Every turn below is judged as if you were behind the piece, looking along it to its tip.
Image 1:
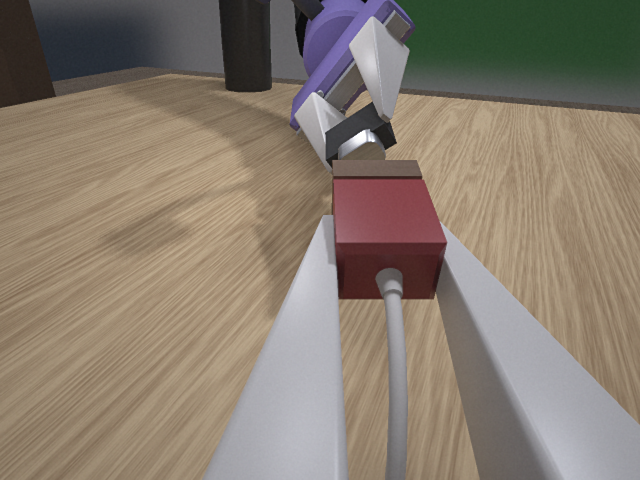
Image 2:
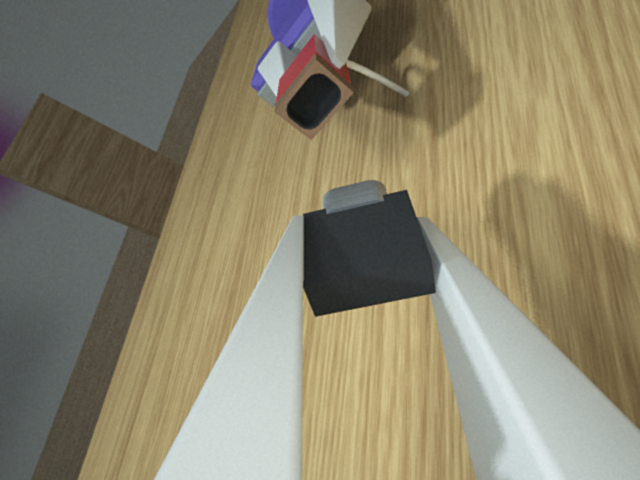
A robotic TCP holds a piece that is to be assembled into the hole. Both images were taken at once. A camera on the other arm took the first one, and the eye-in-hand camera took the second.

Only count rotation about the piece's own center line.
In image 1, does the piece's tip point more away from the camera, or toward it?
toward
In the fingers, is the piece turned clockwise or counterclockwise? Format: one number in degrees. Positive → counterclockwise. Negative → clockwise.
+17
